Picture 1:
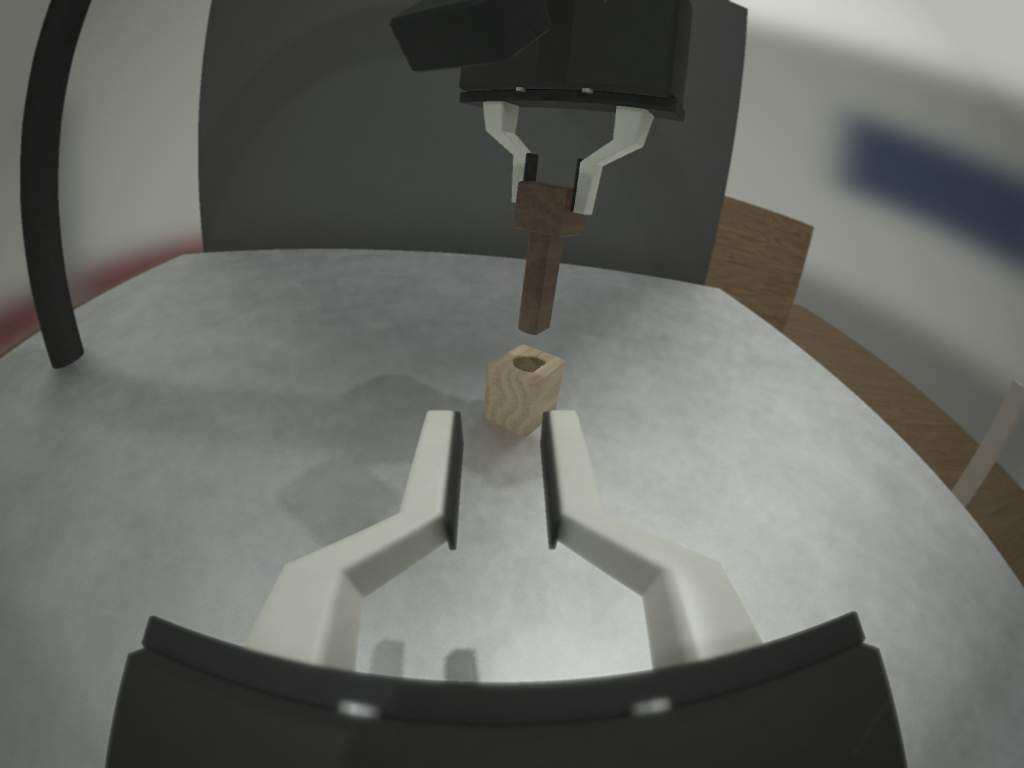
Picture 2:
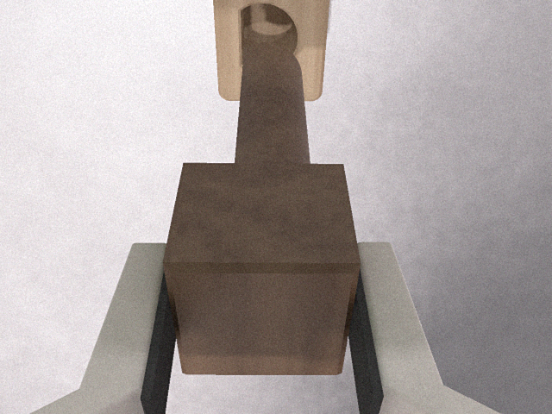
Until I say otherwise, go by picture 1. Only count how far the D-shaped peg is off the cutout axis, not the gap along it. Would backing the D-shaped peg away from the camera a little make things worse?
Yes
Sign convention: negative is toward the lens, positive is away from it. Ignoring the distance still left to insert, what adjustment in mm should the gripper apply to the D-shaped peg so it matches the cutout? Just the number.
-1
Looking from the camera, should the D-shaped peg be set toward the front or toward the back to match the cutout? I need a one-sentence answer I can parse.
It should be set toward the front.
